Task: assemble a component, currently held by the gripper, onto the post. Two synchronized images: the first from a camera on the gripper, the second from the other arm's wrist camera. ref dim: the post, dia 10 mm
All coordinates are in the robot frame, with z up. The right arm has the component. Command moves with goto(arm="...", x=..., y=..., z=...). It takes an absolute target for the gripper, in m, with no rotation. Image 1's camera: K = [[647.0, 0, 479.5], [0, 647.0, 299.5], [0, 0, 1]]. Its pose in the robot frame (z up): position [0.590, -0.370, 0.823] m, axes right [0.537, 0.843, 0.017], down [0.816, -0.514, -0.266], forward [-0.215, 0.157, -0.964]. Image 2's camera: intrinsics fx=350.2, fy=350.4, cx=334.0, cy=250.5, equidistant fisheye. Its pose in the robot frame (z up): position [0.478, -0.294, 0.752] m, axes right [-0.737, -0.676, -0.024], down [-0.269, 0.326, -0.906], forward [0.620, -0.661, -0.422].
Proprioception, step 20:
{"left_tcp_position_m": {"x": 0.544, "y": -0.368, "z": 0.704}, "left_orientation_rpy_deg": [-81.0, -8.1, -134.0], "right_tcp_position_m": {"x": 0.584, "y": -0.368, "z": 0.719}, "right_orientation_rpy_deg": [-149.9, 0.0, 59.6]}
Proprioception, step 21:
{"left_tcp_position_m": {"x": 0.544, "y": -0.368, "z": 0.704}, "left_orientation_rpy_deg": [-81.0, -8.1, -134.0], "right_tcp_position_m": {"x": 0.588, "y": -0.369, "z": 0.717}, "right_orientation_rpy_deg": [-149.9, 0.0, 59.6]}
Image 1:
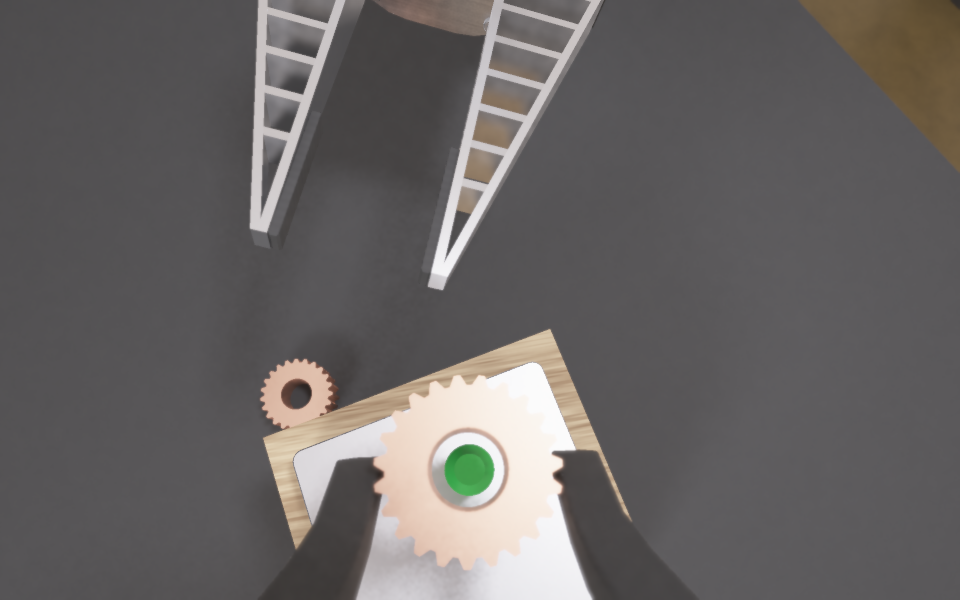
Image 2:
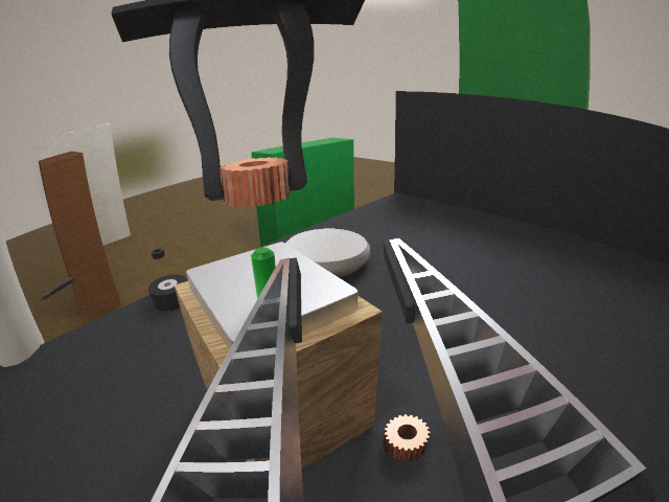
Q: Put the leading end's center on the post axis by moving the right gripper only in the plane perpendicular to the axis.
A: goto(arm="right", x=0.588, y=-0.369, z=0.717)
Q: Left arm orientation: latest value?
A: [-81.0, -8.1, -134.0]
